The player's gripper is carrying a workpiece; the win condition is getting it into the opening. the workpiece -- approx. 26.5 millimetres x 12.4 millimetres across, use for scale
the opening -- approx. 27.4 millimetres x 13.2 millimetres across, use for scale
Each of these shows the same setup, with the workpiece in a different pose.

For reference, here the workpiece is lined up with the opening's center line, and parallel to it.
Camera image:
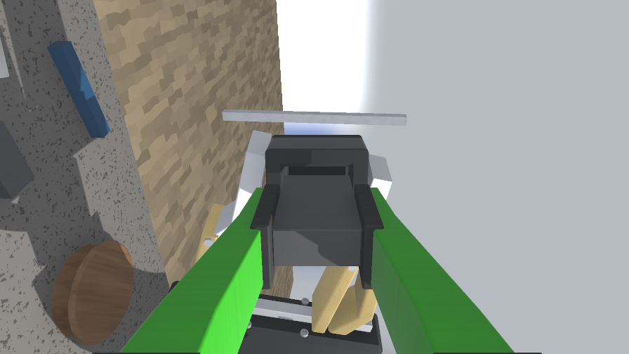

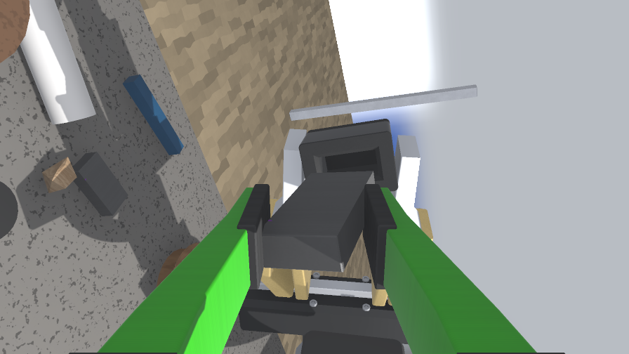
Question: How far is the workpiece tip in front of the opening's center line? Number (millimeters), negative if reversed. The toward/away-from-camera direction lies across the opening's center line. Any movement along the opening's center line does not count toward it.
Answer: +2
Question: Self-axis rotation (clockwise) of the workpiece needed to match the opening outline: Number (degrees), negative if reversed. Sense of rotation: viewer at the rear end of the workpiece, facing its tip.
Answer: -1
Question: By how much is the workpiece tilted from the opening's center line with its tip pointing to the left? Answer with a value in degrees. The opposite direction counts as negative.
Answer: -11
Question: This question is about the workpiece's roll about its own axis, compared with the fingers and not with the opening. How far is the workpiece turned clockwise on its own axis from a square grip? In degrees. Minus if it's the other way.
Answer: -10
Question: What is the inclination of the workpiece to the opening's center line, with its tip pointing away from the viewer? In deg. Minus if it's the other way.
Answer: -5
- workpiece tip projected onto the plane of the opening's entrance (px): (348, 163)
